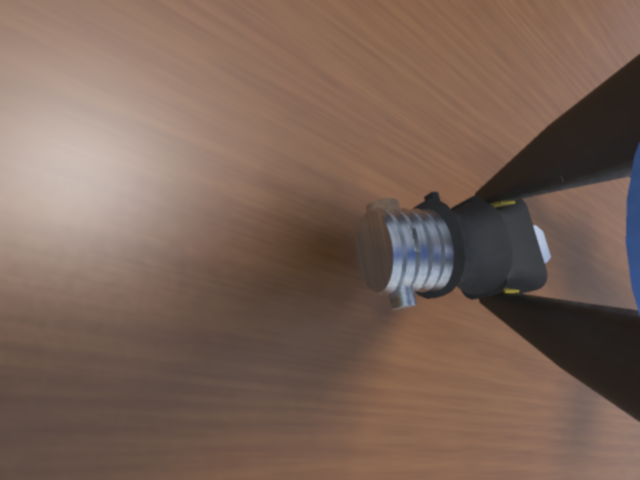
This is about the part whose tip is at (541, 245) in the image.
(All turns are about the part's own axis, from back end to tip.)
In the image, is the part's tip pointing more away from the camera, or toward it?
Away

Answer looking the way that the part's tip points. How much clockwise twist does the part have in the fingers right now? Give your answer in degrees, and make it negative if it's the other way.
-16

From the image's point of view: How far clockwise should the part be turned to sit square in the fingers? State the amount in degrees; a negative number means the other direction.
16

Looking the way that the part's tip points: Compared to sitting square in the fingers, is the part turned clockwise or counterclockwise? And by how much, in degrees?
Counterclockwise, 16°

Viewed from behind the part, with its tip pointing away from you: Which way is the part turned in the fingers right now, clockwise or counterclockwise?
Counterclockwise
